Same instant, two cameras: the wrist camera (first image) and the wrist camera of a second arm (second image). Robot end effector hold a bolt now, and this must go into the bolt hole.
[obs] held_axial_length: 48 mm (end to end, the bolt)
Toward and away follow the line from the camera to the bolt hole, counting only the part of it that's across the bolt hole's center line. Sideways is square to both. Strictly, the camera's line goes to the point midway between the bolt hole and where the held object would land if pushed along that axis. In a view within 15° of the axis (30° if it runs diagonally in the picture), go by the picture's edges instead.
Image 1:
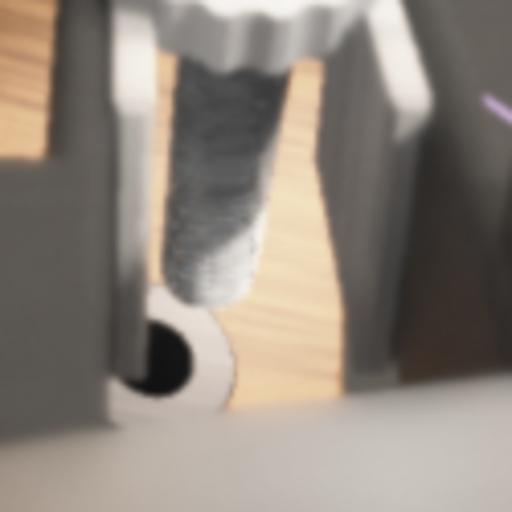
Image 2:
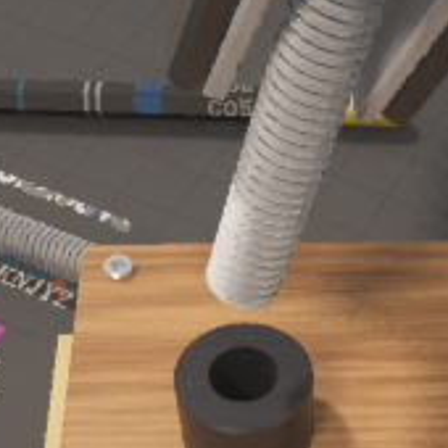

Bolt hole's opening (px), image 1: [151, 357]
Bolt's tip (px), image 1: [207, 270]
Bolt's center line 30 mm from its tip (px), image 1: [233, 63]
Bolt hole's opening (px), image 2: [243, 374]
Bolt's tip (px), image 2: [241, 283]
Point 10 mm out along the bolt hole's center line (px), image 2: [238, 319]
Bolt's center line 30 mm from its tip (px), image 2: [323, 41]
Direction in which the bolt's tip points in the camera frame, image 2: [-0.30, 0.56, 0.77]
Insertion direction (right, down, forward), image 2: [-0.03, 0.55, 0.84]
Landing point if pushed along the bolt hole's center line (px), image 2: [248, 377]
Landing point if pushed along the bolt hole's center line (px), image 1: [145, 350]

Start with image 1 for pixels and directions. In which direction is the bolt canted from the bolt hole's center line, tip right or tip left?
Right

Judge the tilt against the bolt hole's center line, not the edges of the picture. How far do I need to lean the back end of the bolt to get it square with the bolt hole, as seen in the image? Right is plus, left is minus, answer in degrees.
13°

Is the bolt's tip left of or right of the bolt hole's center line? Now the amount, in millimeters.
Left, 1 mm

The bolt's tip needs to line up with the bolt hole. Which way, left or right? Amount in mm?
Right, 1 mm

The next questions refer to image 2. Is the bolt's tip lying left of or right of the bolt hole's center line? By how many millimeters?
Right, 1 mm

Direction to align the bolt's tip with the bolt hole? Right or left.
Left
